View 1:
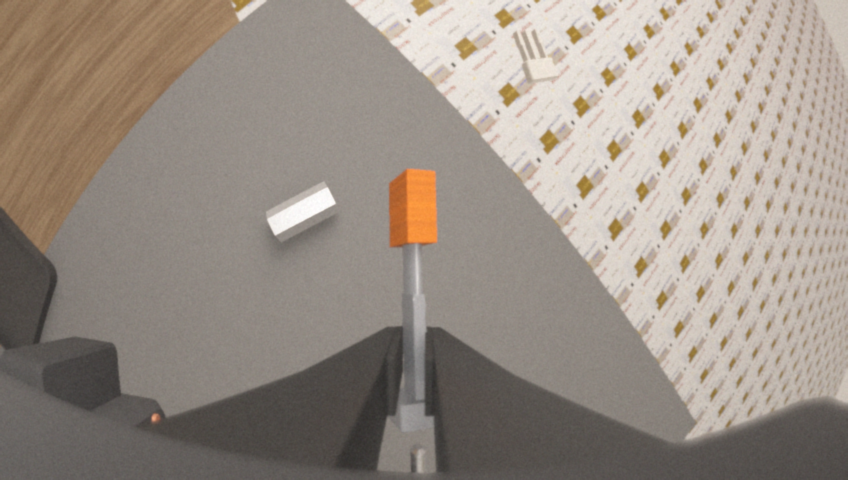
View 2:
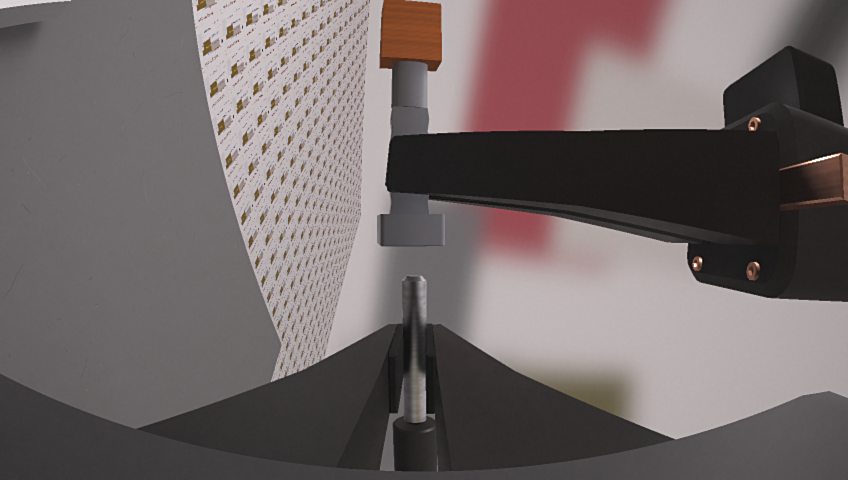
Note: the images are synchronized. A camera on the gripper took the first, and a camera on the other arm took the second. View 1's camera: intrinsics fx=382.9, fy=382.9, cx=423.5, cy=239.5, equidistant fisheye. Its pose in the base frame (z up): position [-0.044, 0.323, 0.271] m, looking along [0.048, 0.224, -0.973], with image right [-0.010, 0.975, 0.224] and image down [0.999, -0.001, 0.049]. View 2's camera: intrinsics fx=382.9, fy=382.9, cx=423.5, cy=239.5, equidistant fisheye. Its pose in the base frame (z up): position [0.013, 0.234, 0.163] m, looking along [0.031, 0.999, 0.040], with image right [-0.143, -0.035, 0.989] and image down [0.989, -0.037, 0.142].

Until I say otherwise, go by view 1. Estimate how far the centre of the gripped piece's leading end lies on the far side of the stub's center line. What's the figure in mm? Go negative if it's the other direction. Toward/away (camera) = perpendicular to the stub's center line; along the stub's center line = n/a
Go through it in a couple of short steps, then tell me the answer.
View 1: leading end at [416, 419], stub at [417, 446]
View 2: leading end at [409, 245], stub at [414, 275]
Let g be the gap along the axis, d the offset away from view 1's camera, and s the offset to the right in view 1
s ≈ -0.3 mm
In view 1 it looks 8.8 mm out along the axis: 0.9 g + 0.43 d = 8.8
In view 2 it looks -1.5 mm across the axis (right is positive): -0.98 d + 0.19 s = -1.5
Solving: g = 9.1 mm, d = 1.5 mm
Answer: 1.5
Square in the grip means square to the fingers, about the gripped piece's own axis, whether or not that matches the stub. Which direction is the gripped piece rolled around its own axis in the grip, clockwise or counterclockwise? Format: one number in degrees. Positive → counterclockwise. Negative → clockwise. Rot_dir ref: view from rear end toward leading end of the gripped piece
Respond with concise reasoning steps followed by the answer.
Across its leading end, its midline runs from [392, 423] to [438, 416]
Square in the fingers, that would run from [391, 419] to [440, 419]
So it's rolled about 21° counterclockwise
Answer: 21
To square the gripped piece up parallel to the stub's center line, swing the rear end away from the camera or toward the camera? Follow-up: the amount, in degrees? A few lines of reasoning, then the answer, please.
If it were straight, the gripped piece would be seen about 68° from end-on
It's seen about 68° from end-on
Its rear end leans 68 - 68 = 0°
Answer: 0°
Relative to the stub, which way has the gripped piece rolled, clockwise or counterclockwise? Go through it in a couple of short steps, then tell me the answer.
Across its leading end, its midline runs from [392, 423] to [438, 416]
Matched to the stub, that would run from [391, 421] to [440, 417]
So it's rolled about 11° counterclockwise
Answer: Counterclockwise
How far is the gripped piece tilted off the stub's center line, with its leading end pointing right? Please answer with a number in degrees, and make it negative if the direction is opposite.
0
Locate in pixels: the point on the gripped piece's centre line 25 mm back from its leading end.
[414, 344]
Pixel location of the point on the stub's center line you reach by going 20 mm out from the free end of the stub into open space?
[416, 389]
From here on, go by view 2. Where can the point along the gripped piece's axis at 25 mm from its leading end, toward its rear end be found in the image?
[409, 160]
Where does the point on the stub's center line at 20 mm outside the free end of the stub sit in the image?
[414, 207]
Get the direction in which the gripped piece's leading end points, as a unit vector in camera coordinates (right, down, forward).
[0.00, 1.00, 0.04]
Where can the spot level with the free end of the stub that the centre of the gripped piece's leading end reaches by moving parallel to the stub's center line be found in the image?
[409, 275]
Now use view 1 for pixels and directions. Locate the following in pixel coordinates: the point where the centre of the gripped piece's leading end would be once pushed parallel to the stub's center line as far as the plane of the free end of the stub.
[416, 444]
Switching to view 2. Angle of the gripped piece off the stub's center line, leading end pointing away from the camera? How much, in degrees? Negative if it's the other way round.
0
